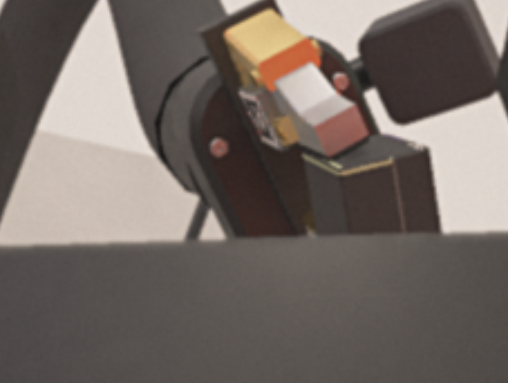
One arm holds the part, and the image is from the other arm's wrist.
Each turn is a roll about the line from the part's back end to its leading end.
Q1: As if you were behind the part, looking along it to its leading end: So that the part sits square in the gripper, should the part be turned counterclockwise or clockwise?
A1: Clockwise
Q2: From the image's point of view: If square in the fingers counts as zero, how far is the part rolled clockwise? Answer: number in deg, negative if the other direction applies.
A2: 16
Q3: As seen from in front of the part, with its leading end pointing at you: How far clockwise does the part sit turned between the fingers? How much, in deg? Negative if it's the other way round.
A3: 16
